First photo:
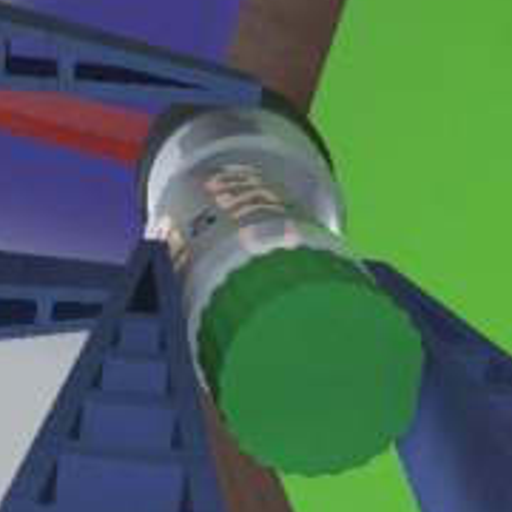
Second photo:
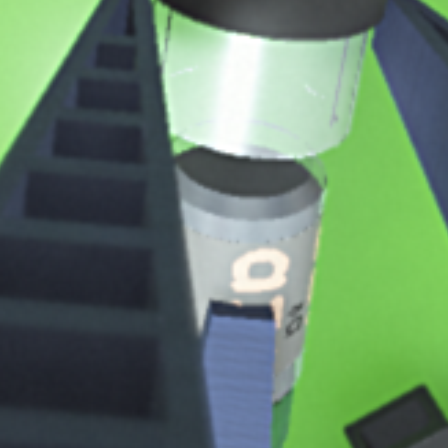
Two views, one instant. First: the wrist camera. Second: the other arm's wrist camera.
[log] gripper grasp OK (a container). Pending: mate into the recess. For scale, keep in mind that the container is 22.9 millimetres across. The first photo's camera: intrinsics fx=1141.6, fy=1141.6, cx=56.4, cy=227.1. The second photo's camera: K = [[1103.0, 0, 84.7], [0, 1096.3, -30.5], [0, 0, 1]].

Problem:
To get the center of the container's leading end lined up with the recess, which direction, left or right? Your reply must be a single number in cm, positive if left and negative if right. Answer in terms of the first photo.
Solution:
-0.4
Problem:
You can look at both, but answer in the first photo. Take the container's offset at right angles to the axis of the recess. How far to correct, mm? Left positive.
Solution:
-4 mm
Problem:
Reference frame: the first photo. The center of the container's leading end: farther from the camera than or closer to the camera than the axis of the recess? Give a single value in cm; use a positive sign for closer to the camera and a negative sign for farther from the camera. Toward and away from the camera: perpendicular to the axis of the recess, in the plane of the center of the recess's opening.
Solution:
0.2
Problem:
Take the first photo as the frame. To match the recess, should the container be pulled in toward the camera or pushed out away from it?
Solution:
Pushed out
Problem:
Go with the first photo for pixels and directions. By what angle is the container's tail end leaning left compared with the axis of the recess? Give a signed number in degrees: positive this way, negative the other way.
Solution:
-7
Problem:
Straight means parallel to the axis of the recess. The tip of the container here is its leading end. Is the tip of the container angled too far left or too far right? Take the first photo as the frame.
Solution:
Too far left
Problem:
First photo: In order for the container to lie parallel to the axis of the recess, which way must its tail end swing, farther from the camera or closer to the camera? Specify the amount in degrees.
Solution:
farther, 1°
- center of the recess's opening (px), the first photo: x=249, y=229
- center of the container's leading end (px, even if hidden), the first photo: x=221, y=238
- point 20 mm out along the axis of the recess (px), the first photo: x=267, y=282
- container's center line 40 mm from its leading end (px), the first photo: x=298, y=346
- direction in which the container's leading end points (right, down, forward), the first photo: [-0.07, -0.29, 0.96]
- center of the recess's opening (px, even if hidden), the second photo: x=244, y=107
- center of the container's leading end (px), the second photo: x=242, y=155
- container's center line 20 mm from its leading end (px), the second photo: x=231, y=270
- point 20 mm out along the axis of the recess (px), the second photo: x=225, y=231
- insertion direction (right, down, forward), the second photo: [0.09, -0.94, -0.33]
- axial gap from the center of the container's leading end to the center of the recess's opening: 0.5 cm
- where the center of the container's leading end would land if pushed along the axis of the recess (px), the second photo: x=248, y=123
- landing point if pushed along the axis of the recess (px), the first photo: x=218, y=226
